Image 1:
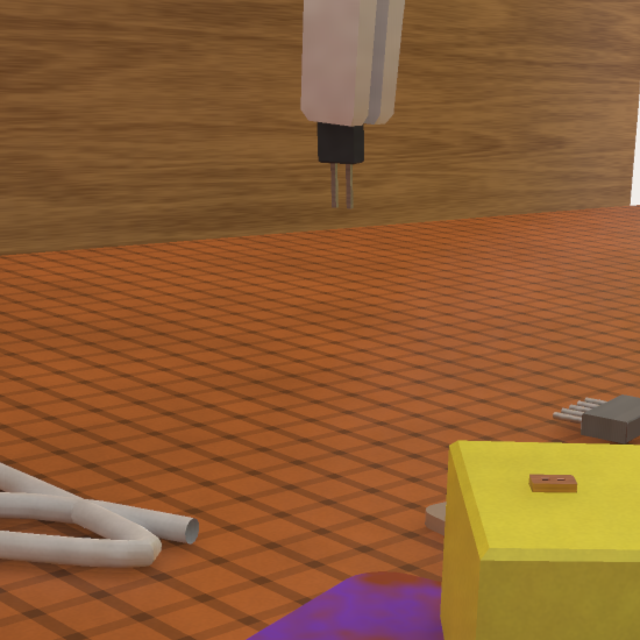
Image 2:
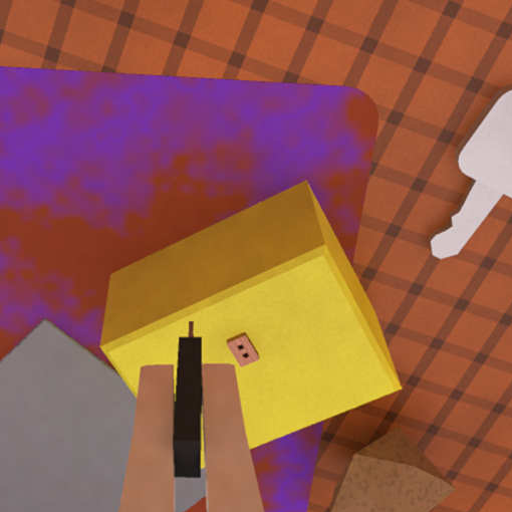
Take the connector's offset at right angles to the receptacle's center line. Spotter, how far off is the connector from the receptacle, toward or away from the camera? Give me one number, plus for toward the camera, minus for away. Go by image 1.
-2.3 mm
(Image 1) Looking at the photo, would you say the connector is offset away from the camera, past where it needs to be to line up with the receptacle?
Yes
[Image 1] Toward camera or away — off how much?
2.3 mm away from the camera.
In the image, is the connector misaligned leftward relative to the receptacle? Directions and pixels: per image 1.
Yes
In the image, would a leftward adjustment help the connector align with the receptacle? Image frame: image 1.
No
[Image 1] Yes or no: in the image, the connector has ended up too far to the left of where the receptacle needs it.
Yes
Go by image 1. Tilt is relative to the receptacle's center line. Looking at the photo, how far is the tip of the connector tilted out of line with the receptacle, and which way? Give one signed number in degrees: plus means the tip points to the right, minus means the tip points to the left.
3°
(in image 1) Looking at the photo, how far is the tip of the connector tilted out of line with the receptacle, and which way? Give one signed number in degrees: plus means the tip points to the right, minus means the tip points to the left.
3°
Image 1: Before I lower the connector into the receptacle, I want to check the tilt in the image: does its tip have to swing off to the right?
No
